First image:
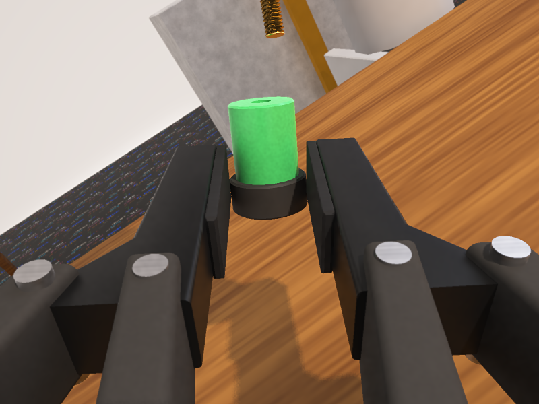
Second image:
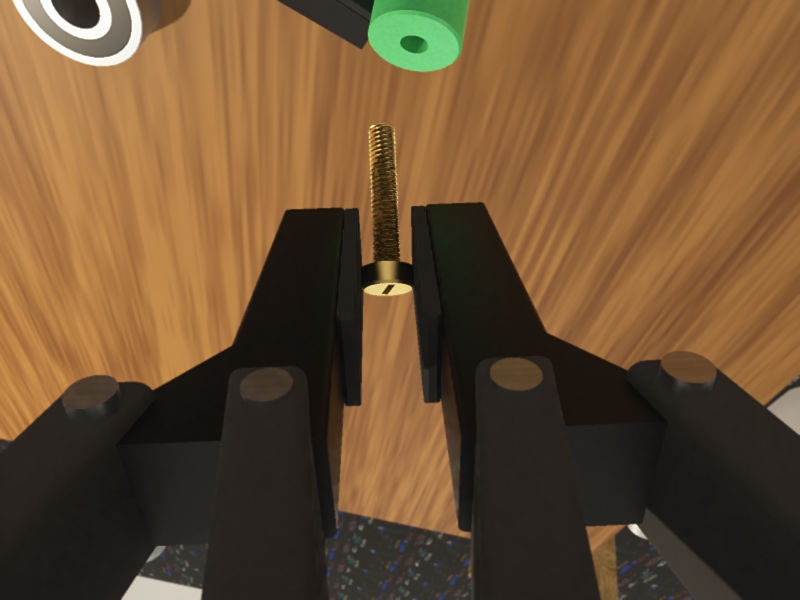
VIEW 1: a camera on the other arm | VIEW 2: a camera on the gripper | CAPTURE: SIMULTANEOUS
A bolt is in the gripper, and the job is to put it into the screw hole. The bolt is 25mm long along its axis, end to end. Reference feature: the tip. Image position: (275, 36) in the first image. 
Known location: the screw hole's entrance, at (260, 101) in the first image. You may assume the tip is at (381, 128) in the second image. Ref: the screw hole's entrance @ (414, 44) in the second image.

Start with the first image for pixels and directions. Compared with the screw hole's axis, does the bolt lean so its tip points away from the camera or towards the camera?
towards

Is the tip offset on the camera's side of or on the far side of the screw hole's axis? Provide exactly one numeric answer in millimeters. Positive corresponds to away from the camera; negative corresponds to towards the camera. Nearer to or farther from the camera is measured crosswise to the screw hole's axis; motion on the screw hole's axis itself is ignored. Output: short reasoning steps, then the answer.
The first image: tip at (275, 36), screw hole at (260, 101)
The second image: tip at (381, 128), screw hole at (414, 44)
Let g be the gap along the axis, d the offset away from the first image's camera, and s the offset to the right in the first image
s ≈ 4.1 mm
In the first image it looks 12.6 mm out along the axis: 0.99 g + 0.13 d = 12.6
In the second image it looks -2.5 mm across the axis (right is positive): 0.95 d - 0.3 s = -2.5
Solving: g = 12.9 mm, d = -1.3 mm
Final answer: -1.3

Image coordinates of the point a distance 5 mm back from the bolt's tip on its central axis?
(271, 10)

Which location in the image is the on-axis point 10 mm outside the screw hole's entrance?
(256, 52)

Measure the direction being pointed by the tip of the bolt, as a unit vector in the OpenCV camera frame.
[0.16, 0.98, 0.15]

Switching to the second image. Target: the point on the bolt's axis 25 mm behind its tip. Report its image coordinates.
(388, 288)

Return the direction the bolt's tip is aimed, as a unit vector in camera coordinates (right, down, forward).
[-0.04, -0.97, 0.24]

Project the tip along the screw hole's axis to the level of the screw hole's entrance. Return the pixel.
(395, 55)

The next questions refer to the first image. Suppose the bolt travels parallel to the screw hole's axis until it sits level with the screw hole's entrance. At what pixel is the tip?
(280, 100)

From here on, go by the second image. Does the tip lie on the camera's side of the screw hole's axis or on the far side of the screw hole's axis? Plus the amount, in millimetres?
far side, 3.6 mm
